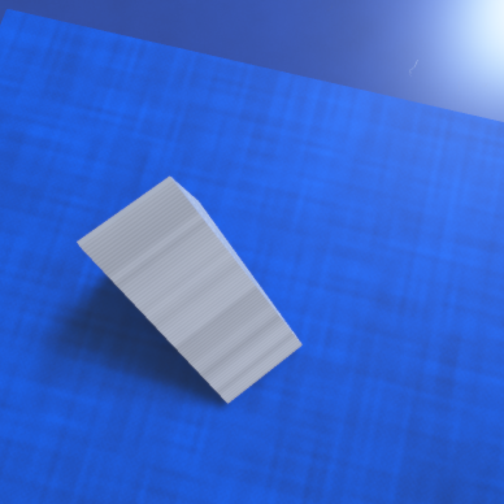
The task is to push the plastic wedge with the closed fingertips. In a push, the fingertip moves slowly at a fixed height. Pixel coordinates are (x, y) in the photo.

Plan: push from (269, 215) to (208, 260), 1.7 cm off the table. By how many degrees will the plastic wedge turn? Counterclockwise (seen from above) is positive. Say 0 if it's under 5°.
0
